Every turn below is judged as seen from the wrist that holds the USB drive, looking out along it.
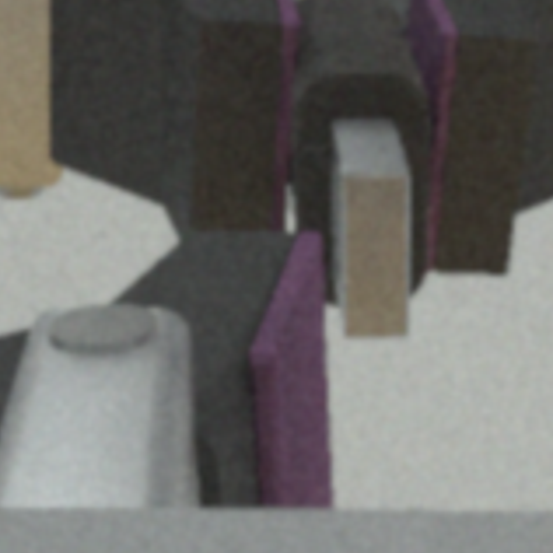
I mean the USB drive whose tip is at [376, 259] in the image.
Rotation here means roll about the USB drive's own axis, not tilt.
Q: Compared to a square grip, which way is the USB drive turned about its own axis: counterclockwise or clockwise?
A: Clockwise
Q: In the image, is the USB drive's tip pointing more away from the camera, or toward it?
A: Toward
